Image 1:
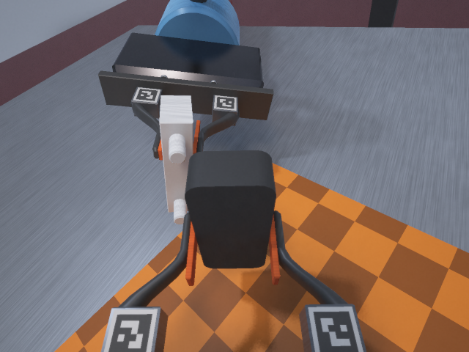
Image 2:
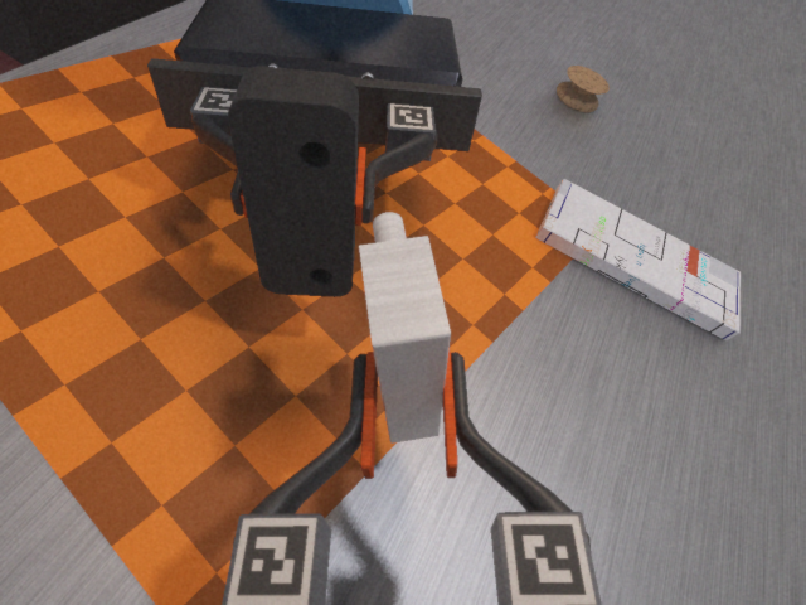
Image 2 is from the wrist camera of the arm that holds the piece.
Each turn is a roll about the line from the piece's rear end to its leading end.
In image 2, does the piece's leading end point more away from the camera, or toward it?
away
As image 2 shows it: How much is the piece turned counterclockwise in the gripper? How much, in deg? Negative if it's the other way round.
0
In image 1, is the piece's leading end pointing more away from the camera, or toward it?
toward
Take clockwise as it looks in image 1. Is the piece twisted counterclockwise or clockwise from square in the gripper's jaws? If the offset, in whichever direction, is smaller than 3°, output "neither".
neither
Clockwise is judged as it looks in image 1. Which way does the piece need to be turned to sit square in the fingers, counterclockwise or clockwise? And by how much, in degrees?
0°
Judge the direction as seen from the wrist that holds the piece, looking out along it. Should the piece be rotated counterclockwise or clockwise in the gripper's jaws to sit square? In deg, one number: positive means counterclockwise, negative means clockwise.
0
